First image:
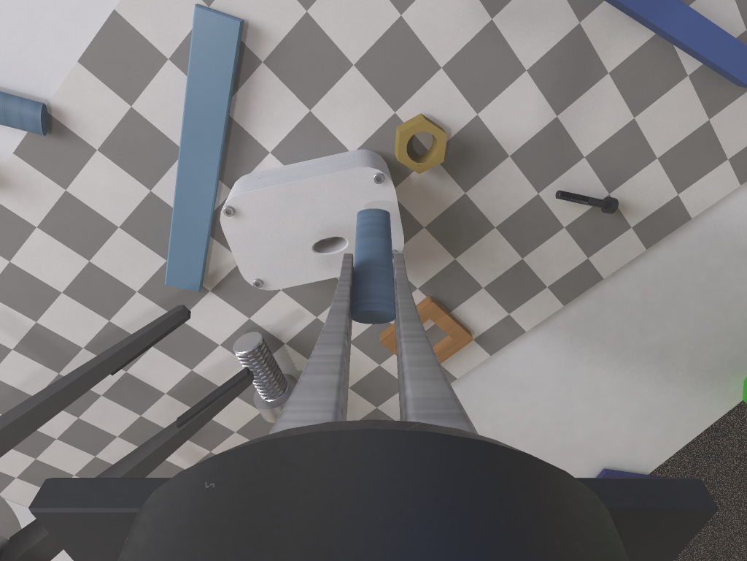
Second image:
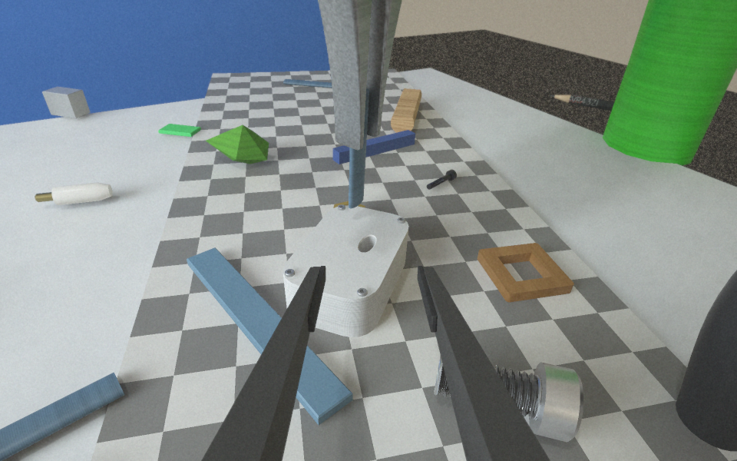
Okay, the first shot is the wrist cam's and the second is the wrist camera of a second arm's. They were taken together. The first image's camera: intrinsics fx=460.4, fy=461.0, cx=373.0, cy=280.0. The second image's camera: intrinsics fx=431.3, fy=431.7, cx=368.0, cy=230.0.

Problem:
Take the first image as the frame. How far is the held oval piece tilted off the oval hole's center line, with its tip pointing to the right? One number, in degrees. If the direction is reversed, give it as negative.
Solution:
+5
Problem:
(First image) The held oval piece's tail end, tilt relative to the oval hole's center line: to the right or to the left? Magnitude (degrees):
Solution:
left, 5 degrees
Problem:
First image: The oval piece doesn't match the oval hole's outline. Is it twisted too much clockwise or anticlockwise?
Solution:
clockwise
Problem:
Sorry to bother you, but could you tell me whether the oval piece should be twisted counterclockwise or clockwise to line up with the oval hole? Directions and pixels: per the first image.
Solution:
Counterclockwise
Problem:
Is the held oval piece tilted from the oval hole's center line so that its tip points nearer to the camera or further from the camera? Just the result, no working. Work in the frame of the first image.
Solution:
nearer
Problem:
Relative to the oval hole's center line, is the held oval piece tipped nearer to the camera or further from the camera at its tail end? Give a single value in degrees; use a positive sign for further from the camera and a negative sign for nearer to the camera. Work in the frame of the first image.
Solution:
+4
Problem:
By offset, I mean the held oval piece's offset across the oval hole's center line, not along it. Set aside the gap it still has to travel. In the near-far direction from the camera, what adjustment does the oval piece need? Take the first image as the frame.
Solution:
Move it farther from the camera.
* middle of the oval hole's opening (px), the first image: (330,245)
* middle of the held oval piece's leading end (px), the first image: (373,214)
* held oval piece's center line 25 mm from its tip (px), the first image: (373,250)
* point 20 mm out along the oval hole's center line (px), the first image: (330,270)
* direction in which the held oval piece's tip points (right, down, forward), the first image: [0.00, -0.60, 0.80]
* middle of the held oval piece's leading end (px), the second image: (356,202)
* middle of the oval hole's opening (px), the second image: (367,243)
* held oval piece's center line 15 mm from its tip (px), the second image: (357,178)
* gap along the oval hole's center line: 9.1 mm
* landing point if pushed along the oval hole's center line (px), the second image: (355,216)
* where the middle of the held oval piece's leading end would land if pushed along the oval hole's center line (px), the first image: (371,204)
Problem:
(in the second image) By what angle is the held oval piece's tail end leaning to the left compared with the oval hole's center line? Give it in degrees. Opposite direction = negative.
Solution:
-1
